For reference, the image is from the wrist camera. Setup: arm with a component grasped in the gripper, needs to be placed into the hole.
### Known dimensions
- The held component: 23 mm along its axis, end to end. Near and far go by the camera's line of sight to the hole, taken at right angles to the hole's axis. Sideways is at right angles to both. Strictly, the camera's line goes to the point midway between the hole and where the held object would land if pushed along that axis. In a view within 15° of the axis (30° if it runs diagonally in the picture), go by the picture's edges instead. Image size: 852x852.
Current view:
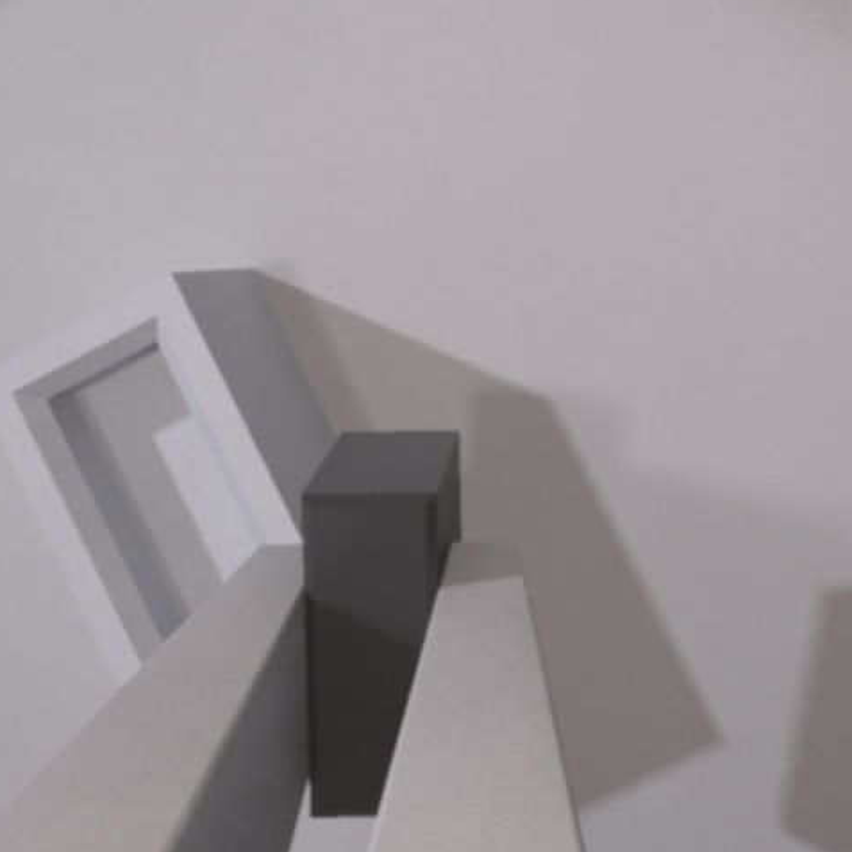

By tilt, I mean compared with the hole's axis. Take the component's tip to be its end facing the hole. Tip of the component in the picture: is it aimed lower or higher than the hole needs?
higher
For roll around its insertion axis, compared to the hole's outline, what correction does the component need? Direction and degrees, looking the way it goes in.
Counterclockwise 27.2°
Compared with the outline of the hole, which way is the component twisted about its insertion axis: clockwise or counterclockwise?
It's twisted clockwise.
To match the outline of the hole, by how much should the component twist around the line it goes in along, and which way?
Anticlockwise, 27.2°.
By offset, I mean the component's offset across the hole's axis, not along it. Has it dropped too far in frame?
Yes
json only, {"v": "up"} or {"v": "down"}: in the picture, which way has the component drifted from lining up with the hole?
{"v": "down"}
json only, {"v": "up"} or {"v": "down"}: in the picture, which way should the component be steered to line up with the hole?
{"v": "up"}
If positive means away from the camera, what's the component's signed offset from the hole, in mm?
-19.9 mm
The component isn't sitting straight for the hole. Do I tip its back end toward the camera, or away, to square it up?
Away
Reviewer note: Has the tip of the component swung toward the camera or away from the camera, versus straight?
The tip has swung 2.6° away from the camera.
